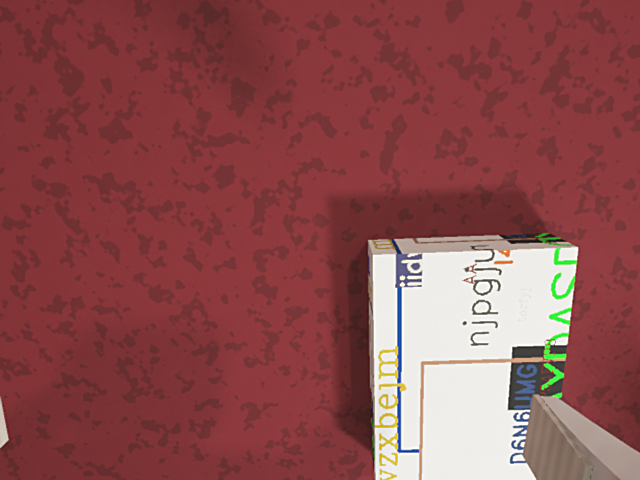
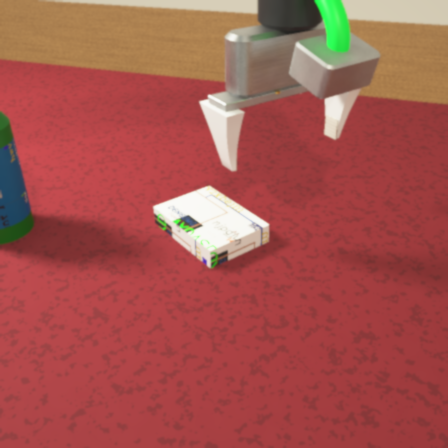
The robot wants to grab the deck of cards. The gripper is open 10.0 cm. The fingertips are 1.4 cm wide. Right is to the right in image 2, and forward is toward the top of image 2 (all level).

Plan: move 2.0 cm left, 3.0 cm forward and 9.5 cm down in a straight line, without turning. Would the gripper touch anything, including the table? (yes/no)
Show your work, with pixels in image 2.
Path of the gripper's tip: [283, 151] to [254, 230]
Height above the table: 6.9 cm to -2.6 cm
After 5.7 cm, a finger hits the deck of cards at [222, 218].
Answer: yes
